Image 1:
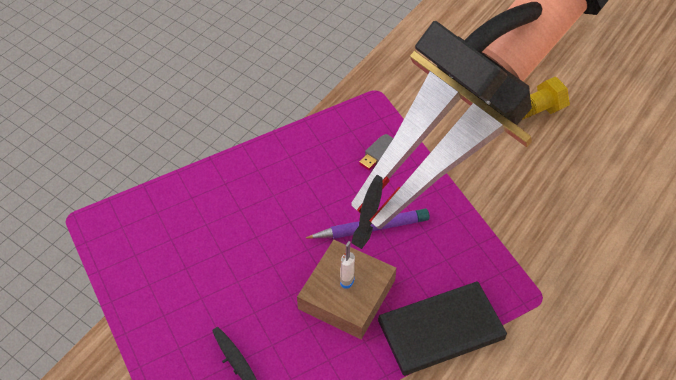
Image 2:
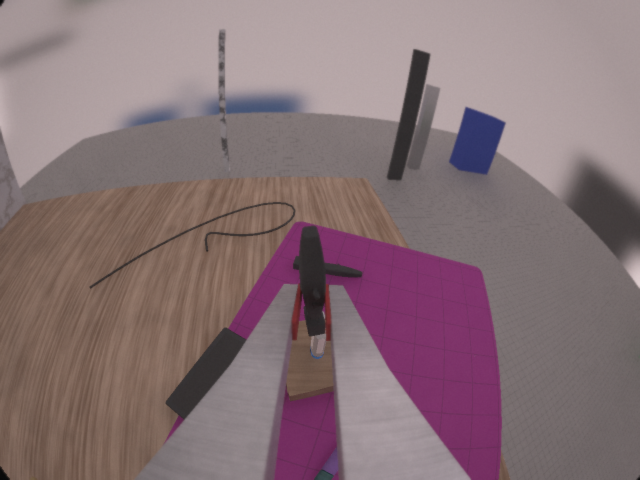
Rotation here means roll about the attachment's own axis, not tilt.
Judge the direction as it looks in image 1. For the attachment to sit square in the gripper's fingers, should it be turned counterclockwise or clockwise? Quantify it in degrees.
clockwise, 13°
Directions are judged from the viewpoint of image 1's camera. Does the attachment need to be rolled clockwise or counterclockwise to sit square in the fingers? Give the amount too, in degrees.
clockwise, 13°
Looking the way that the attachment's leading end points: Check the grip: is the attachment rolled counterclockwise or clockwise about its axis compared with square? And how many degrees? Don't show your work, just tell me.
counterclockwise, 13°
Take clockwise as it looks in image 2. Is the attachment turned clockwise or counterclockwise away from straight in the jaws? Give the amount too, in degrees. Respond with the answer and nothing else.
counterclockwise, 13°
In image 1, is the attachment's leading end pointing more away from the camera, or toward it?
away
